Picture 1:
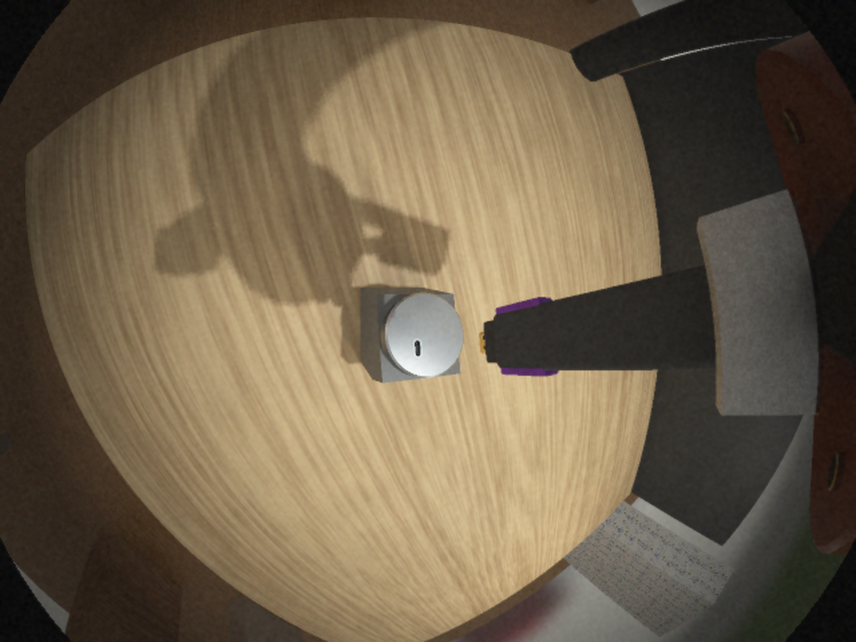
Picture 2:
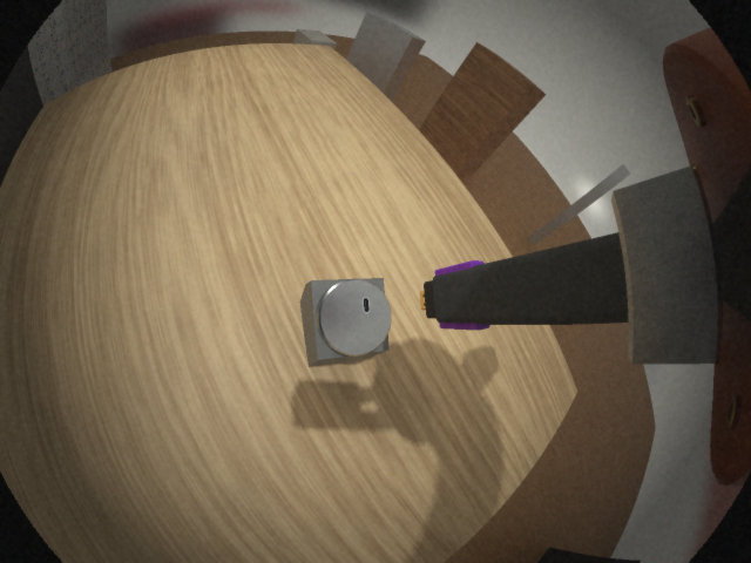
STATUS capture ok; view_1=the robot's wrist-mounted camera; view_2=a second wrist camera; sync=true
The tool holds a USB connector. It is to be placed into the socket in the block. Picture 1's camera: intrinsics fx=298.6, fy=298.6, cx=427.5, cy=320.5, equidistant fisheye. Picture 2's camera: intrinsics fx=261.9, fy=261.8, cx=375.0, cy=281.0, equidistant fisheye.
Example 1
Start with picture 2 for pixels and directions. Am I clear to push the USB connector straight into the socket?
Yes. It's lined up and straight, so push it straight in.
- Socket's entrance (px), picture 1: (417, 348)
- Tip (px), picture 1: (481, 342)
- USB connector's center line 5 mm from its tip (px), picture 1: (489, 342)
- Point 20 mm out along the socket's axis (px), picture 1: (432, 347)
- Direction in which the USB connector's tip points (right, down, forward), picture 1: [-0.40, 0.11, 0.91]
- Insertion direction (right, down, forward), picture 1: [-0.41, 0.11, 0.91]
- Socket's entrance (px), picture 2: (366, 305)
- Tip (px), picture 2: (422, 300)
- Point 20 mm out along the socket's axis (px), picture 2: (379, 304)
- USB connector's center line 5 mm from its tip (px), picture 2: (429, 299)
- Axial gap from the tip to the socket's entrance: 64.2 mm
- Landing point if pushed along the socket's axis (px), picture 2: (366, 305)
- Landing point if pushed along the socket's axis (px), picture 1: (417, 348)
